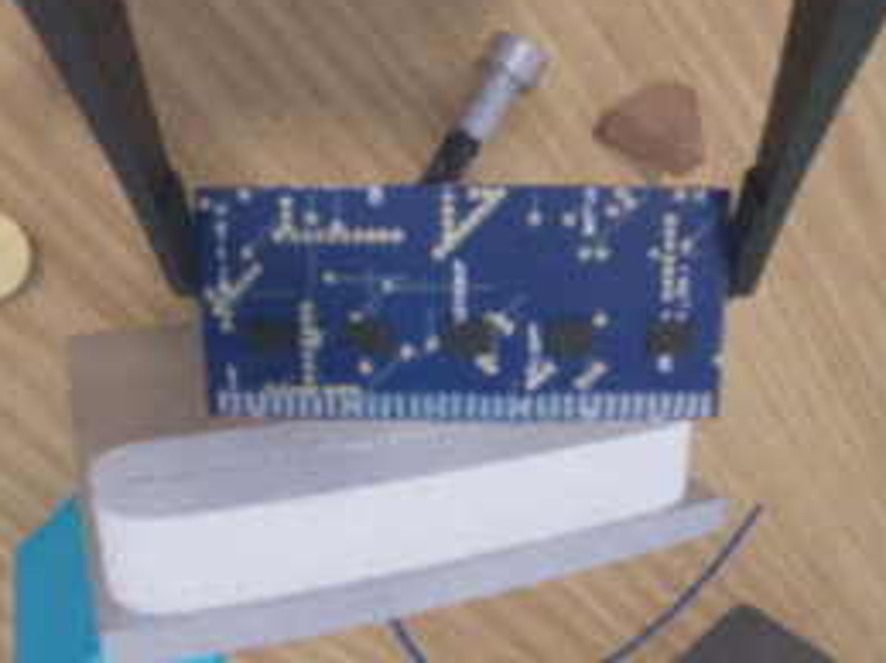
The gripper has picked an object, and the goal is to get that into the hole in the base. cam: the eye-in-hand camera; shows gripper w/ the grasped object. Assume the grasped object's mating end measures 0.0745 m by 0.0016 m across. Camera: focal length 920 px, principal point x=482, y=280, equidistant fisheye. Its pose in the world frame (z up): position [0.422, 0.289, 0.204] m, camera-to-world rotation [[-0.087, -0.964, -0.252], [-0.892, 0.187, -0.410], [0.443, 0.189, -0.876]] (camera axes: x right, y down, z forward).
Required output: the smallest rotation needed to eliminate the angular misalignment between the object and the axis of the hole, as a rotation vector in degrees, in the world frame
[0, 0, 0]

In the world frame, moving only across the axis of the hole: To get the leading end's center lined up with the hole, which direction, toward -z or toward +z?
-z

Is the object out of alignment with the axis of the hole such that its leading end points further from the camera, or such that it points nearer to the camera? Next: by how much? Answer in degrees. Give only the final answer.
0.3° nearer

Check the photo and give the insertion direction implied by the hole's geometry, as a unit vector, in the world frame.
[-0.99, 0.10, 0.00]

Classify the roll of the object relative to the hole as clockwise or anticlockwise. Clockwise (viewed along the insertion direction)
clockwise

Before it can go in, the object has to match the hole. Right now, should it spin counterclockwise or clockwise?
counterclockwise

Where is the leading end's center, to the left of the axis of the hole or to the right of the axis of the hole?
right

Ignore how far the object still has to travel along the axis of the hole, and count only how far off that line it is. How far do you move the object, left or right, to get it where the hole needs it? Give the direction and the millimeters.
10.6 mm left
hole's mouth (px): x=388, y=442
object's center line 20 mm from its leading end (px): x=461, y=283
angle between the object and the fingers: 39.9°
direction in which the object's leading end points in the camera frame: [0.00, 0.98, 0.20]
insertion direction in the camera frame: [-0.01, 0.98, 0.21]
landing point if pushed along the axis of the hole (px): x=461, y=442
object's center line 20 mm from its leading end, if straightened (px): x=461, y=283
